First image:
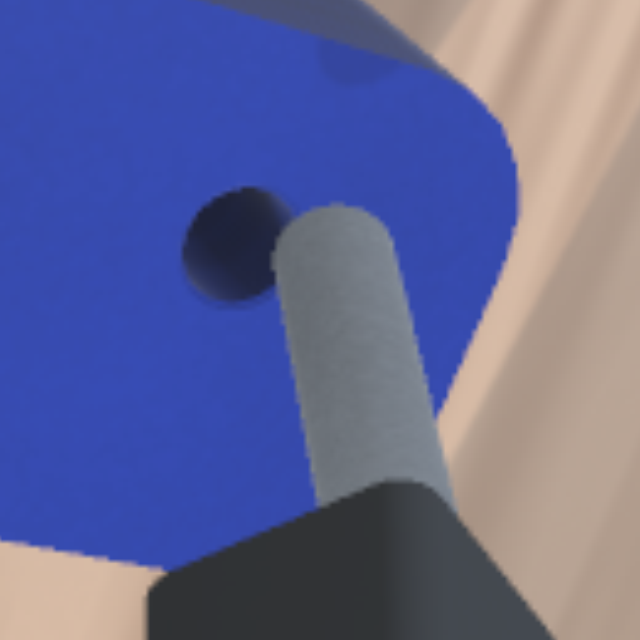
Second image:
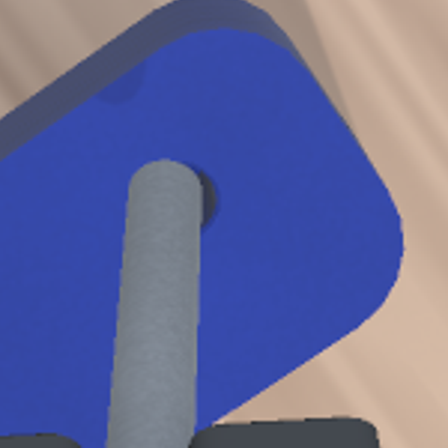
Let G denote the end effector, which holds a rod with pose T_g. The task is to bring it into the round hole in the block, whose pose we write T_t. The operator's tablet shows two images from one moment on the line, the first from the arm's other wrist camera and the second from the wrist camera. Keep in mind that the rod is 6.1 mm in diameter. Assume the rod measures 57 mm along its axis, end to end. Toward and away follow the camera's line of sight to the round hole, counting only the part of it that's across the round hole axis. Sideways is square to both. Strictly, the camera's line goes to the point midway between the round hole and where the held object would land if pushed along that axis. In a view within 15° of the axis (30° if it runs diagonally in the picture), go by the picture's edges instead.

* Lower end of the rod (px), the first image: [333, 257]
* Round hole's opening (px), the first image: [243, 247]
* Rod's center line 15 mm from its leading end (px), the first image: [369, 426]
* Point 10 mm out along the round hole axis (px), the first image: [318, 327]
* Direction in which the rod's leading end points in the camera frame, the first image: [-0.17, -0.61, 0.78]
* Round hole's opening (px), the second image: [179, 201]
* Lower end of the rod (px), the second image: [165, 191]
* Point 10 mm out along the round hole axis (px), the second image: [184, 230]
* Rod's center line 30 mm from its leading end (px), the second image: [152, 411]
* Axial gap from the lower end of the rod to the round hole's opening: 8.1 mm
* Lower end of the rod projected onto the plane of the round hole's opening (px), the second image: [162, 169]
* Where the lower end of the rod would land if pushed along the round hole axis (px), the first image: [271, 195]
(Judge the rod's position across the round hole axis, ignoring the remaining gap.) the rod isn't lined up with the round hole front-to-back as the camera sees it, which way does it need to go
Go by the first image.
back, away from the camera
